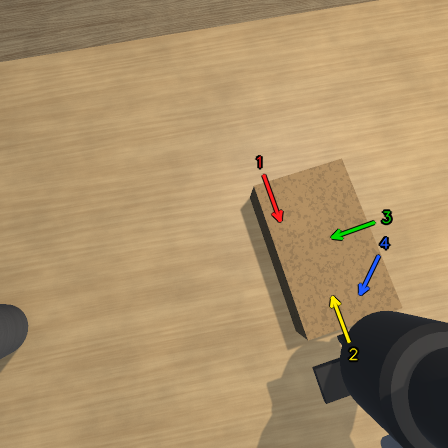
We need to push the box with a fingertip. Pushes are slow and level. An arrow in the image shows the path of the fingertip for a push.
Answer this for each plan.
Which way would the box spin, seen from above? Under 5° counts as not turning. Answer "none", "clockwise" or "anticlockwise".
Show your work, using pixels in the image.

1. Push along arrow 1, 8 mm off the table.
Center of mass: (318, 246)
Path: (264, 175) to (279, 220)
Looking along the push, its line passes 24 mm right of the center of mass.
Pushing on the right turns it counterclockwise.
Answer: anticlockwise
